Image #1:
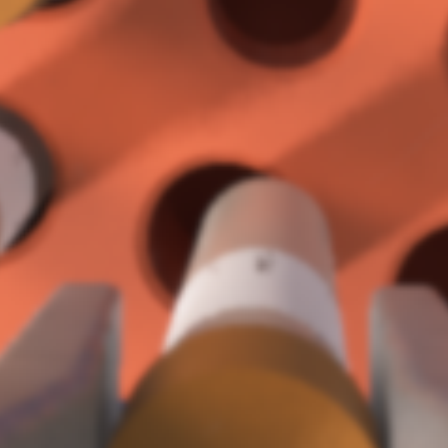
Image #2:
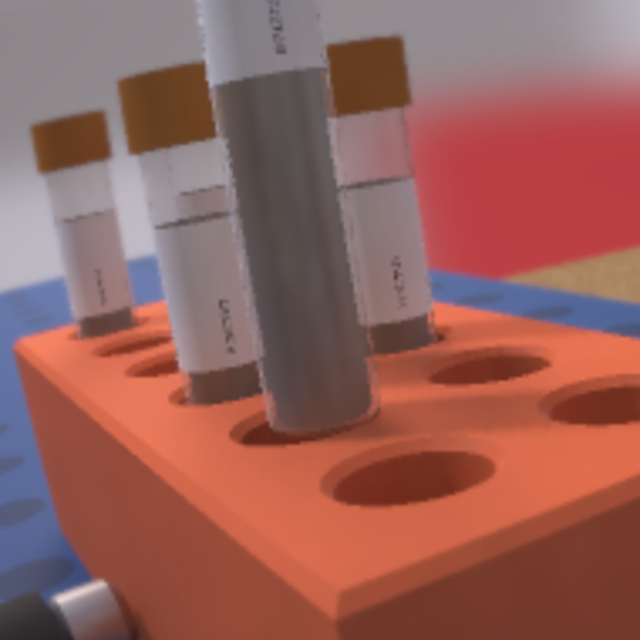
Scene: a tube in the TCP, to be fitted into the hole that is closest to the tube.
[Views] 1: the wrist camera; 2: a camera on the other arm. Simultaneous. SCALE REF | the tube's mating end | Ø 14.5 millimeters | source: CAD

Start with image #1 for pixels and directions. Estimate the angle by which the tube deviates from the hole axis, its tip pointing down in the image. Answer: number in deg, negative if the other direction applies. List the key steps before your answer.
Tip at (265, 241)
50 mm back along its center line: (255, 354)
If it were straight, that would be at (266, 363)
The difference has a component of 8.9 px up in the image
At about 12.35 px/mm, that's 8.9 / 12.35 = 0.7 mm
Its rear end leans asin(0.7 / 50) = 1° that way, so its tip points down in the image
Answer: 1
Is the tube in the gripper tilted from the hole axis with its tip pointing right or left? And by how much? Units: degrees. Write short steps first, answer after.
Tip at (265, 241)
50 mm back along its center line: (255, 354)
If it were straight, that would be at (266, 363)
The difference has a component of 10.8 px left
At about 12.27 px/mm, that's 10.8 / 12.27 = 0.9 mm
Its rear end leans asin(0.9 / 50) = 1° that way, so its tip points right
Answer: right, 1°
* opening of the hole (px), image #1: (223, 241)
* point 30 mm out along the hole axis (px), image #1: (215, 304)
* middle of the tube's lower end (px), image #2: (327, 421)
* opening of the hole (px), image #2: (304, 419)
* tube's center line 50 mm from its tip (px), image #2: (261, 23)
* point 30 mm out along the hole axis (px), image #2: (263, 190)
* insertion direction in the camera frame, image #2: [0.13, 0.94, 0.32]
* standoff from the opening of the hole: 0.3 mm
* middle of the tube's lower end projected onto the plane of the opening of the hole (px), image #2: (327, 423)
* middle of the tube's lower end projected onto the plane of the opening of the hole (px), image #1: (265, 241)
